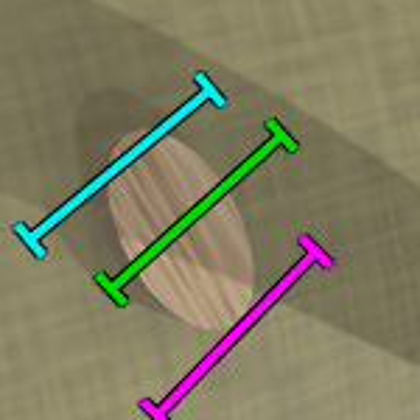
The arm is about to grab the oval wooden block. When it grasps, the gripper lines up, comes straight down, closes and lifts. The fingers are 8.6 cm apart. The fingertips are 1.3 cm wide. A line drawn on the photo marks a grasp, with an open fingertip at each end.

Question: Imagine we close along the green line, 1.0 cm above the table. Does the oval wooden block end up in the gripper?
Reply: Yes
